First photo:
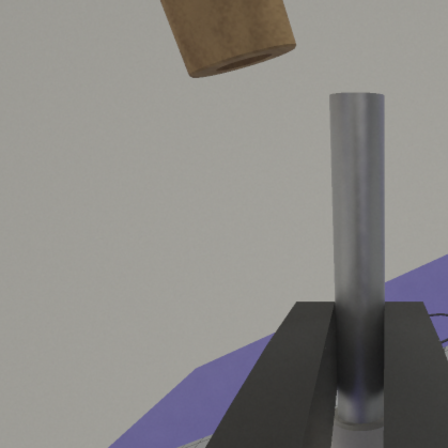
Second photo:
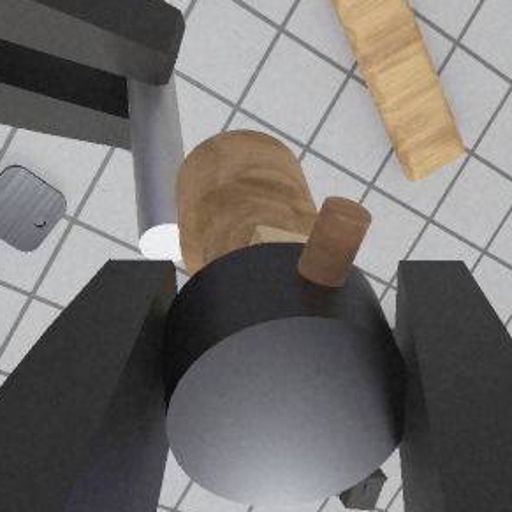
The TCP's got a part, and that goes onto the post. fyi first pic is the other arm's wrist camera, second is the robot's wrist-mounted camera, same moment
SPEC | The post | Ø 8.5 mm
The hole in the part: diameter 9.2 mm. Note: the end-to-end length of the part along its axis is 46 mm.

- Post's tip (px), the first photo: (356, 95)
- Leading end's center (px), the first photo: (244, 62)
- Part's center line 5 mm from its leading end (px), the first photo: (232, 28)
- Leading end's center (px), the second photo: (240, 188)
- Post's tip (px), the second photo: (167, 243)
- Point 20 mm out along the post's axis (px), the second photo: (178, 351)
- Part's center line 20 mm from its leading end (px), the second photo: (258, 267)
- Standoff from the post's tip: 5.3 mm
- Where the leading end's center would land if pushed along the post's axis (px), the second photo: (235, 162)
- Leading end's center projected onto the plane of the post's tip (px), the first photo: (246, 98)

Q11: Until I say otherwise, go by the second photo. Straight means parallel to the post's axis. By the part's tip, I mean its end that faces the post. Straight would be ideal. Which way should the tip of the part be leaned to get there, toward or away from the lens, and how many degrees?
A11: Toward the lens, 17°

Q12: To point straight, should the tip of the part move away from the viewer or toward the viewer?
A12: toward

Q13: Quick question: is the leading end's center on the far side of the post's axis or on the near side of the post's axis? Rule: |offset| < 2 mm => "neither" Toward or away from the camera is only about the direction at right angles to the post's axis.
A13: Near side

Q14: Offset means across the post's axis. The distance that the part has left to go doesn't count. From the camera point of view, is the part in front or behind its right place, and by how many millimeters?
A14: In front, 14.7 mm

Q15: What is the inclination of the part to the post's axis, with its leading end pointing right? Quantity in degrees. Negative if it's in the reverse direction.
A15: 0
